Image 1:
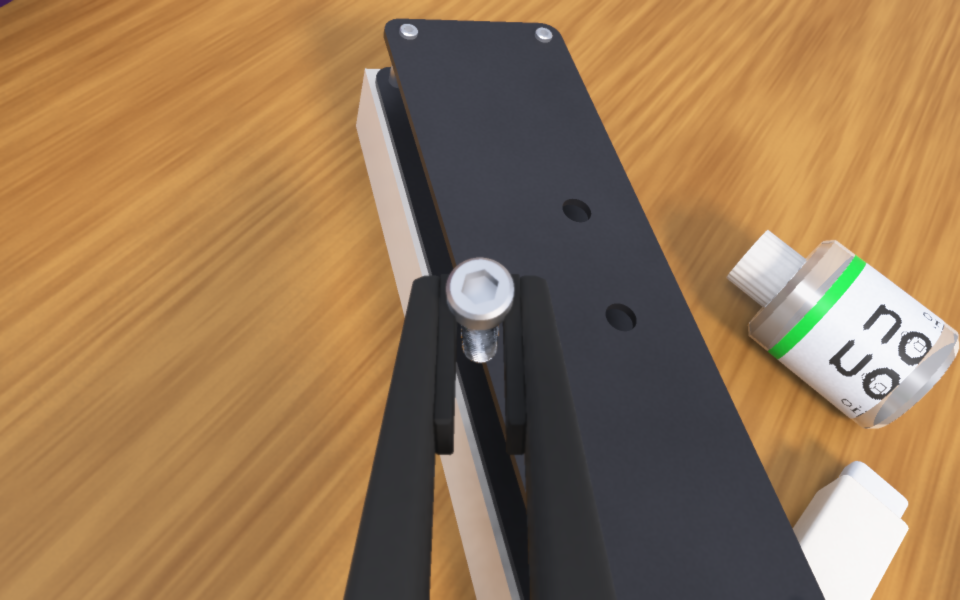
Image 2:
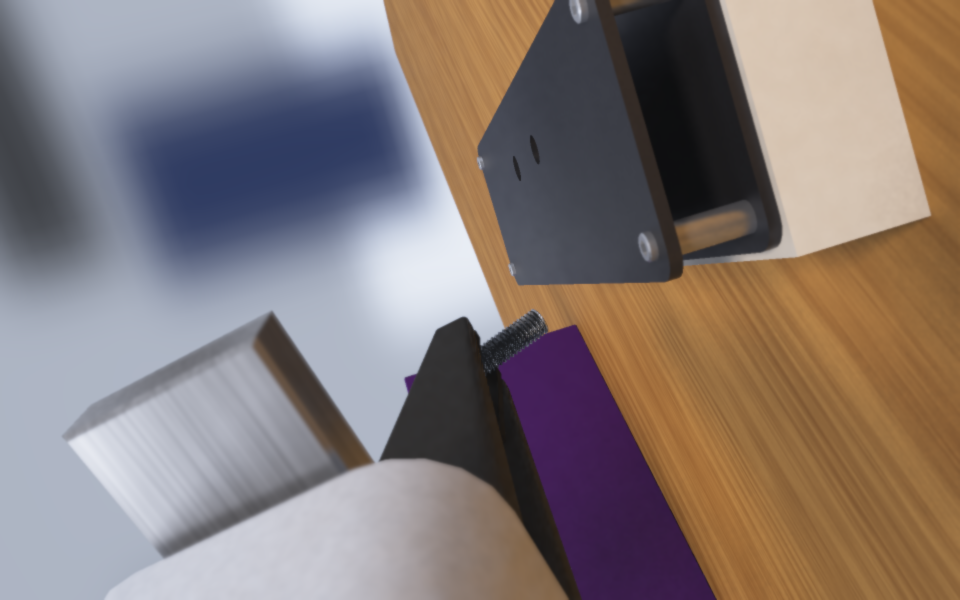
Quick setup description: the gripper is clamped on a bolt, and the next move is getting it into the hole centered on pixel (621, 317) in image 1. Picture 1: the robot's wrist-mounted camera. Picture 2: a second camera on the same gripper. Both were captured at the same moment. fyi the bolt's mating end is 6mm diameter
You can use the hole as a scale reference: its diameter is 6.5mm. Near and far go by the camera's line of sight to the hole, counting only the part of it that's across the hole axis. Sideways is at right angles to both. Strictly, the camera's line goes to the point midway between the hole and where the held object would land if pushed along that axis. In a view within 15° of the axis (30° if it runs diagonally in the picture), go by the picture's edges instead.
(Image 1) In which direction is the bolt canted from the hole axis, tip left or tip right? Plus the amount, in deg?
right, 5°
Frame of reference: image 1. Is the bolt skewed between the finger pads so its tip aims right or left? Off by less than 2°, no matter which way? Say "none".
none
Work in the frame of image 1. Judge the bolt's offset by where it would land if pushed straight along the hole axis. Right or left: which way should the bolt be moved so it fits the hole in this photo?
right
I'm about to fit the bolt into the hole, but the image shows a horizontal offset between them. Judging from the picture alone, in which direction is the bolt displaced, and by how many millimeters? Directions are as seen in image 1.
Left, 19.0 mm.
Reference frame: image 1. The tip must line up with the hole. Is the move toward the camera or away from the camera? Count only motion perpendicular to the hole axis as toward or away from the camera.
away
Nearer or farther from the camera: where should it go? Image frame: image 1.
farther
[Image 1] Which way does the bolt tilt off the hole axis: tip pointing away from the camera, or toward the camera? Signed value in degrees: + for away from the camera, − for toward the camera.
18
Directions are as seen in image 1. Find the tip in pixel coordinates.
(480,346)
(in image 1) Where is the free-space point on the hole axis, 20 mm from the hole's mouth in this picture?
(663,256)
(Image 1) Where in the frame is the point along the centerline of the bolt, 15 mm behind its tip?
(480,314)
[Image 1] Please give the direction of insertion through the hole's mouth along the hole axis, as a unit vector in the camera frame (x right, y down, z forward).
[-0.24, 0.55, 0.80]
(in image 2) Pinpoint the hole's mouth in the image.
(534,149)
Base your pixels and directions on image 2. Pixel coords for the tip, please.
(540,320)
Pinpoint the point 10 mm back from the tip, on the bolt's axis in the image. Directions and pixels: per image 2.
(501,347)
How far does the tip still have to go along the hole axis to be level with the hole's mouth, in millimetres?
10.7 mm
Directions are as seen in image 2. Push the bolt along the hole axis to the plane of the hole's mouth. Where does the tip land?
(589,305)
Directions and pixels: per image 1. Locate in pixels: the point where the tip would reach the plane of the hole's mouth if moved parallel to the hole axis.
(465,377)
